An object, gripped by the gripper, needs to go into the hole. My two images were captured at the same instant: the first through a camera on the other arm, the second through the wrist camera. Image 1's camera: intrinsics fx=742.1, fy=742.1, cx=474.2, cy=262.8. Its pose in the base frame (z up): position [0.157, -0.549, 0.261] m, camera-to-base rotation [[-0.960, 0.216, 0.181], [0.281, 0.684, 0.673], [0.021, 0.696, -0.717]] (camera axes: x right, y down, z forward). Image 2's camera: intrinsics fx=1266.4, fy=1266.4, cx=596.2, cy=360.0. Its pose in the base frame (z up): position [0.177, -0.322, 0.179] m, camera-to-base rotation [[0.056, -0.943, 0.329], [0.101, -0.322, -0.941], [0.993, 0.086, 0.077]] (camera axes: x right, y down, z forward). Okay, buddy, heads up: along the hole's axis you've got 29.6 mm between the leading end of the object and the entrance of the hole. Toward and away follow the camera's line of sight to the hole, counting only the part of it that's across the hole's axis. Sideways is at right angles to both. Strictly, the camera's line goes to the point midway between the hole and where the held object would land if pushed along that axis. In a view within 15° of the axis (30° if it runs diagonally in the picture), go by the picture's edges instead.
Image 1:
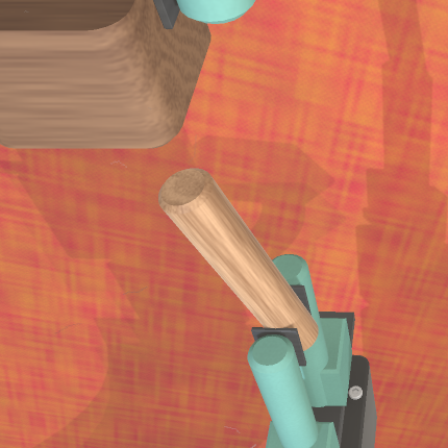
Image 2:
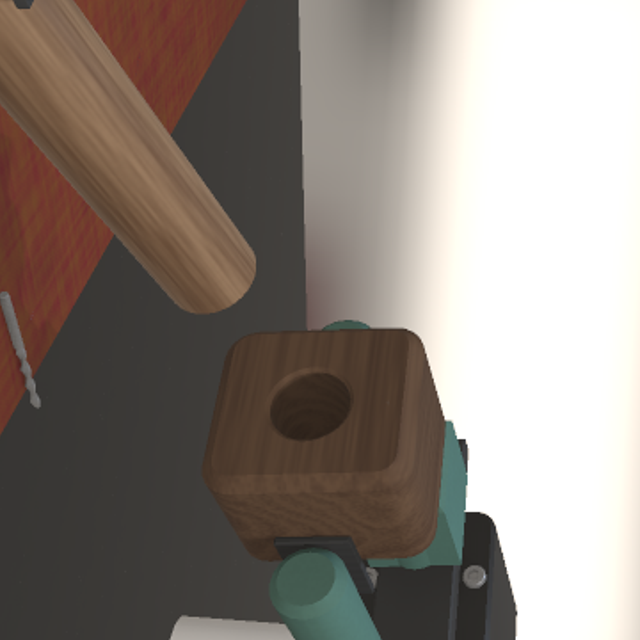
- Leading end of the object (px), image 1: (182,187)
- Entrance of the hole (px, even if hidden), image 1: (118,89)
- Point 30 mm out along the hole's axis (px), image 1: (176,206)
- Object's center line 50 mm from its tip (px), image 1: (274,303)
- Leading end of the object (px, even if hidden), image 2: (215,278)
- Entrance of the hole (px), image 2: (309,403)
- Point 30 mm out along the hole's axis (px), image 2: (252,273)
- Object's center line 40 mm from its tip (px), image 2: (53,73)
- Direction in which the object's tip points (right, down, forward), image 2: [0.14, 0.45, 0.88]
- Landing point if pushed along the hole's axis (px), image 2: (276,405)
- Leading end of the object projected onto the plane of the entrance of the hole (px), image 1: (127,70)
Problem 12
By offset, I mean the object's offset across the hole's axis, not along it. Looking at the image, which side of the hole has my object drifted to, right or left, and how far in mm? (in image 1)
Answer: Right, 2.7 mm
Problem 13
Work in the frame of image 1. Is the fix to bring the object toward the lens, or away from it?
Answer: Toward the lens, 4.0 mm.
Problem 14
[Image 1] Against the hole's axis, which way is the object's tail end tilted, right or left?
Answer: Right
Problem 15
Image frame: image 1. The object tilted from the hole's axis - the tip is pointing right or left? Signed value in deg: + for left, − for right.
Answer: 9
